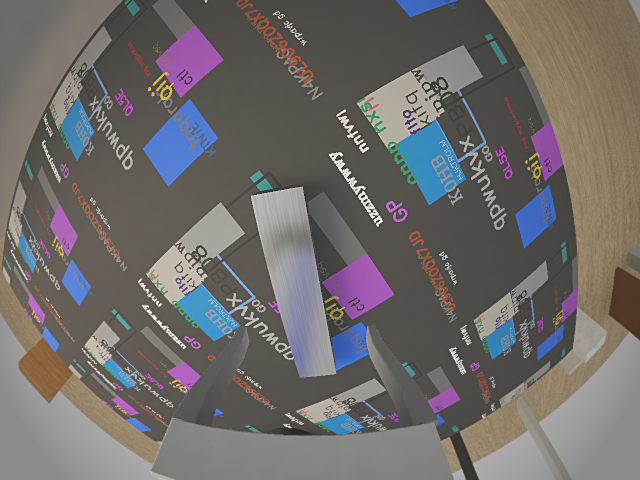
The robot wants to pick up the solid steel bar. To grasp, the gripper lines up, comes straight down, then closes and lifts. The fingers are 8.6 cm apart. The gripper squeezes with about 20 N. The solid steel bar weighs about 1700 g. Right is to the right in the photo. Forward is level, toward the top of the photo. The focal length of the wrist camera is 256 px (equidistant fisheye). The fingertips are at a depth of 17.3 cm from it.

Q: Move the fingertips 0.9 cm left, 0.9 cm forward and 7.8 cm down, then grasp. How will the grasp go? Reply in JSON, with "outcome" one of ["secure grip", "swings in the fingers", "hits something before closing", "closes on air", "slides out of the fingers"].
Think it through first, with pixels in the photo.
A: Open fingertips: (256, 275) and (344, 274)
Their height above the table: 0.9 cm
Way in: clear.
The fingers overlap it by 1.4 cm from their tips.
Width at the pads: 4.5 cm
Once gripped, the pads press on it about 5° from head-on.
Weight: about 1700 g
Center of mass: (300, 297), 2.3 cm horizontally from the middle of where it's gripped
That's more twist than the pads can resist.
Answer: {"outcome": "swings in the fingers"}
